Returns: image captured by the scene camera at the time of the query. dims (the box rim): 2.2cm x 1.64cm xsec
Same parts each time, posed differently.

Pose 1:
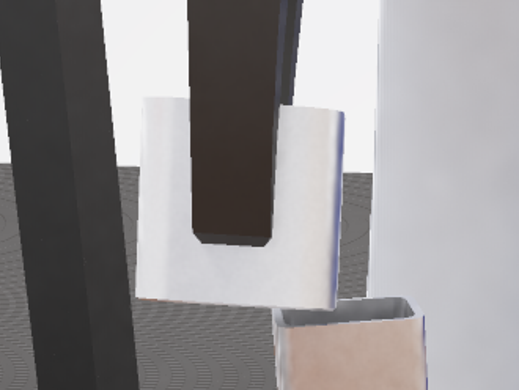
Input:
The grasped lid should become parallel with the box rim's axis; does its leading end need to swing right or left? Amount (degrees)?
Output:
7° right
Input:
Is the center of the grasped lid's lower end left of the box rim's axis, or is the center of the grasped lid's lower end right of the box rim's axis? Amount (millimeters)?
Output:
15.8 mm left
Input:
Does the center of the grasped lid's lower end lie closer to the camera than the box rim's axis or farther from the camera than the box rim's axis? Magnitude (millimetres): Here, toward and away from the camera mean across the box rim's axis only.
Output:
7.4 mm closer
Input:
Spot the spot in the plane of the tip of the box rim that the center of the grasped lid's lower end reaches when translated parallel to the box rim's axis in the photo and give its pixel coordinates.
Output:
(240, 328)
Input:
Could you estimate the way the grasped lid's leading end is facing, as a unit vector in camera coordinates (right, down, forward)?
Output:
[-0.06, 0.99, 0.11]

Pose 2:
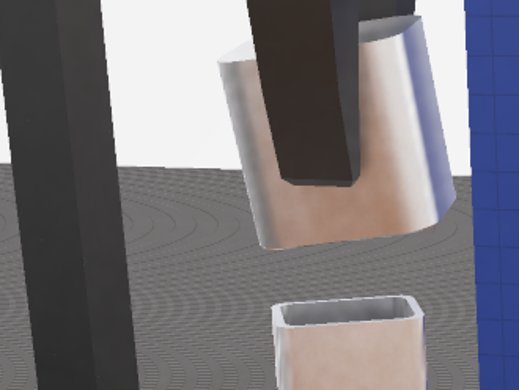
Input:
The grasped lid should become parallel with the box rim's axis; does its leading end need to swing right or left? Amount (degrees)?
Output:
8° left
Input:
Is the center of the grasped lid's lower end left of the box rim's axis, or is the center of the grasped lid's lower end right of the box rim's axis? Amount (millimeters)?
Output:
2.8 mm right
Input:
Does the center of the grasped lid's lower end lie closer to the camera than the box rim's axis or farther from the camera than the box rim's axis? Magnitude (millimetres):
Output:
6.4 mm farther
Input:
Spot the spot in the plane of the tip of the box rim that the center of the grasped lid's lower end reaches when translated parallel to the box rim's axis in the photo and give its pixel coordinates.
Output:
(364, 300)
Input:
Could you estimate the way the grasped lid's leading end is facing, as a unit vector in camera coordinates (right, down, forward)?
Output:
[0.16, 0.91, 0.37]

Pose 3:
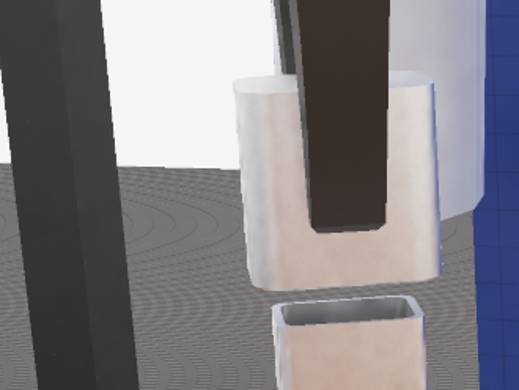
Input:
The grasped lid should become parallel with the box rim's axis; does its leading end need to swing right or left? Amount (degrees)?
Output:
0°
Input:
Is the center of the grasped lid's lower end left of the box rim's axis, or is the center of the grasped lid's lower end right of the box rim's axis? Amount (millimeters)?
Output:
0.0 mm
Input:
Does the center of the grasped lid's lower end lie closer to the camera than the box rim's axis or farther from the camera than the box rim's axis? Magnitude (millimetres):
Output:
0.0 mm
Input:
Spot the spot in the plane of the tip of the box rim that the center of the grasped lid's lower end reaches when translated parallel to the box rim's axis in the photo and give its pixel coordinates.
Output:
(346, 310)
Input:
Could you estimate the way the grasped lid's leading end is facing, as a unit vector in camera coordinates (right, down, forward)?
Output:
[0.02, 0.95, 0.32]

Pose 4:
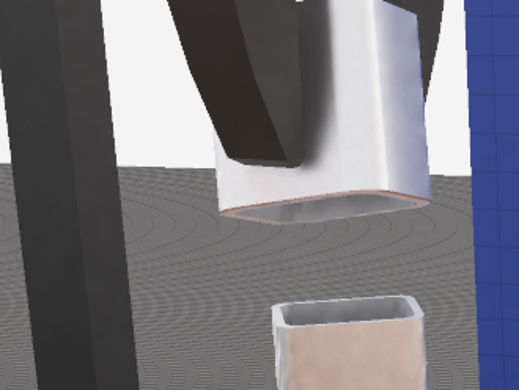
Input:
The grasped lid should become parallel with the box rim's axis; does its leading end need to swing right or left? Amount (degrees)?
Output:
1° left
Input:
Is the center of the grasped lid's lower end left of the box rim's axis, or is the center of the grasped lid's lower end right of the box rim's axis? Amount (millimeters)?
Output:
2.0 mm left
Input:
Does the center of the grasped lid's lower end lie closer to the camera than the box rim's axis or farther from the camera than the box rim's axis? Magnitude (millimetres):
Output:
1.8 mm farther
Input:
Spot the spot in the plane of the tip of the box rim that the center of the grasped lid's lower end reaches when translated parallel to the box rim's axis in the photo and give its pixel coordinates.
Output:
(333, 308)
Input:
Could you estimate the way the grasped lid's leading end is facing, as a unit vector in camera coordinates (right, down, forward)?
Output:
[0.08, 1.00, 0.01]

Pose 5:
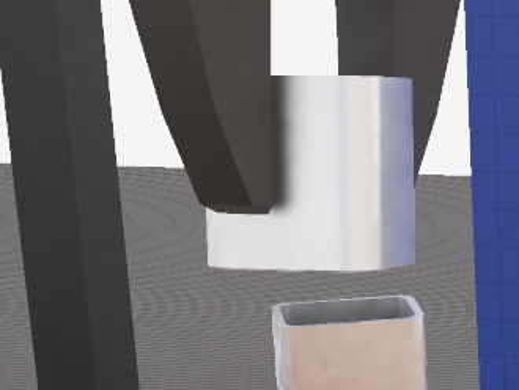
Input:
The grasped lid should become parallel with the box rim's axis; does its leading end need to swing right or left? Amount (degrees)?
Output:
3° right
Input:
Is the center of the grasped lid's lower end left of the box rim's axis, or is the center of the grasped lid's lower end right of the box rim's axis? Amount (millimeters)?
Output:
4.7 mm left
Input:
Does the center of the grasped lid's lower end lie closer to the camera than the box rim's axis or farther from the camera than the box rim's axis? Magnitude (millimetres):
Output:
5.4 mm farther
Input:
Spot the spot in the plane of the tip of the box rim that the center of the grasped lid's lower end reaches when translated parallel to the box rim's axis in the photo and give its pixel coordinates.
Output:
(315, 304)
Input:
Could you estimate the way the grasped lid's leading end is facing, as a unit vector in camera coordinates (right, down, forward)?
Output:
[-0.01, 0.98, 0.19]

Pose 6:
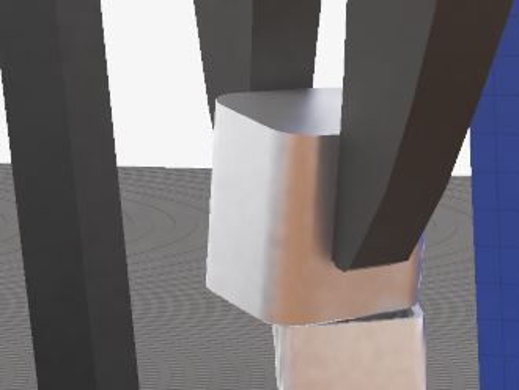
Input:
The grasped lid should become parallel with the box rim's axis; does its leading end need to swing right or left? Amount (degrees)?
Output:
8° right
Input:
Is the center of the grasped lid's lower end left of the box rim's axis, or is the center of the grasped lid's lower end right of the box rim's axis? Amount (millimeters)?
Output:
4.9 mm left
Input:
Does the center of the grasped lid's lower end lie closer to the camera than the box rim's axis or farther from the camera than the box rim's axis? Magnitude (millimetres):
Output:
0.2 mm closer
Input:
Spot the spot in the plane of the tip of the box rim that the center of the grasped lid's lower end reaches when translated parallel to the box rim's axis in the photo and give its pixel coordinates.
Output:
(314, 312)
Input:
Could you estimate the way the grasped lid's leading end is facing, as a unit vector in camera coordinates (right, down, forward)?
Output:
[-0.14, 0.90, 0.41]

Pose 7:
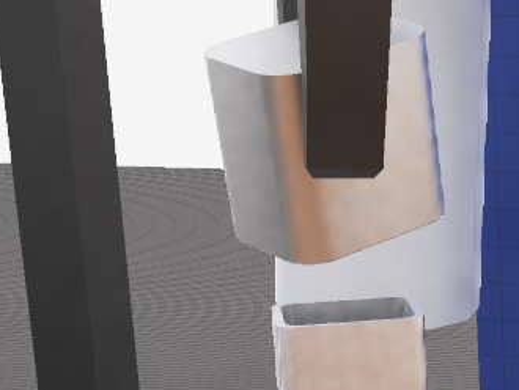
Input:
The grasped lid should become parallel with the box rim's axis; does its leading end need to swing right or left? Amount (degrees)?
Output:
4° left
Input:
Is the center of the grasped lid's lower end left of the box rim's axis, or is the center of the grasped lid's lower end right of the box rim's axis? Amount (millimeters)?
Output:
0.1 mm left
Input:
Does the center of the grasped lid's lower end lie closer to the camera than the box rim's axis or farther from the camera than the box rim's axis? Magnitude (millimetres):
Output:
3.0 mm farther
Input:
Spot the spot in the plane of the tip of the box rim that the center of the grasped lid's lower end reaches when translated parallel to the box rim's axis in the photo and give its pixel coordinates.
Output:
(346, 306)
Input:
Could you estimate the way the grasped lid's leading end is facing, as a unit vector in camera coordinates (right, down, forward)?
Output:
[0.06, 0.87, 0.49]

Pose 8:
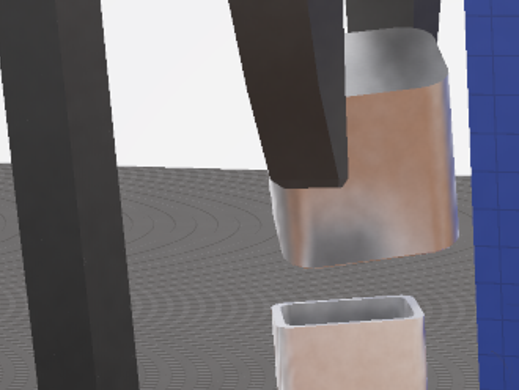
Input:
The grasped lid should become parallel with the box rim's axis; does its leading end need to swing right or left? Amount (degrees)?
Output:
2° left
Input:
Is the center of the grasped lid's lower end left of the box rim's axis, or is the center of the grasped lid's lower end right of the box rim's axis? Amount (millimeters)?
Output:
3.7 mm right
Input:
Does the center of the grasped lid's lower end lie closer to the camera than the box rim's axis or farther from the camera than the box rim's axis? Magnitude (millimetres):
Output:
20.3 mm farther
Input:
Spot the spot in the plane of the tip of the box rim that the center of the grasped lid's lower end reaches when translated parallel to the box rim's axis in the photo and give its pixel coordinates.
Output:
(369, 281)
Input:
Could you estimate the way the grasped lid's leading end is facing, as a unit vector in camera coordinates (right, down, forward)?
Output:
[0.01, 0.80, 0.60]
